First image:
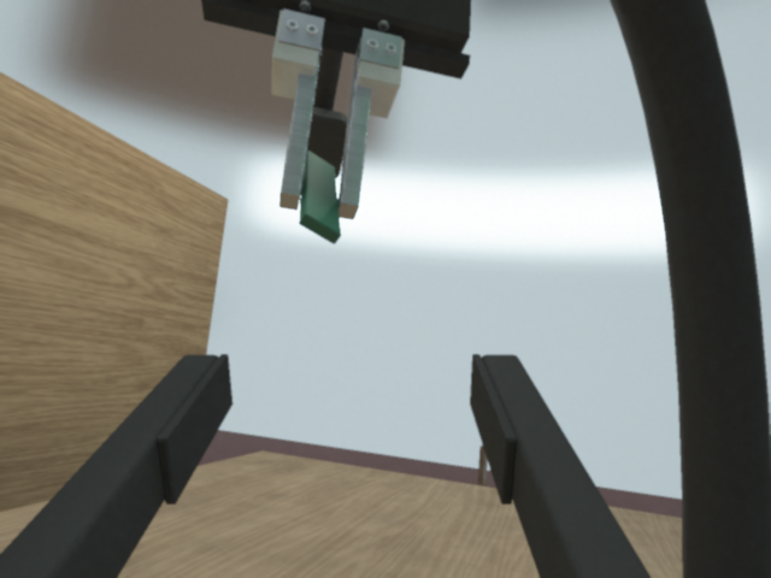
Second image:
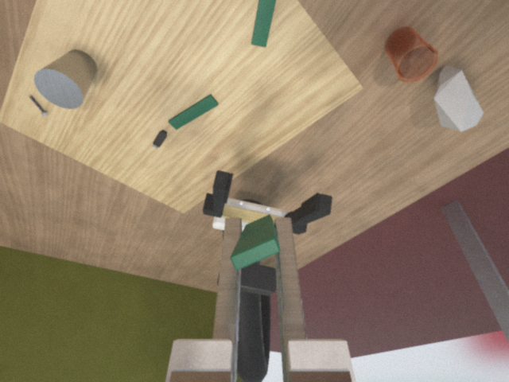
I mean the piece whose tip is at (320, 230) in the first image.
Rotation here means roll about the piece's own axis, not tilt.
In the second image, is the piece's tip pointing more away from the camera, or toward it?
away
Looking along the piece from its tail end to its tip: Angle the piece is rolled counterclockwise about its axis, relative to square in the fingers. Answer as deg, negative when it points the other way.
+24
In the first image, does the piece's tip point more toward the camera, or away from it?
toward
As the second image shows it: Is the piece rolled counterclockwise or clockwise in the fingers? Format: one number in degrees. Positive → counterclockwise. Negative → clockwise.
+24
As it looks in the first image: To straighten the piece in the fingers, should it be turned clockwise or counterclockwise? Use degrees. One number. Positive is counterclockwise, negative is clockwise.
+24
